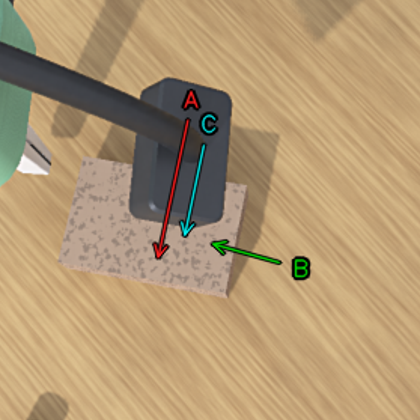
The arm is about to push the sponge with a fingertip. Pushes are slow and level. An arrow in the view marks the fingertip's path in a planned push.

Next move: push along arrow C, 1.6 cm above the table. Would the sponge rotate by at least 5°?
Yes
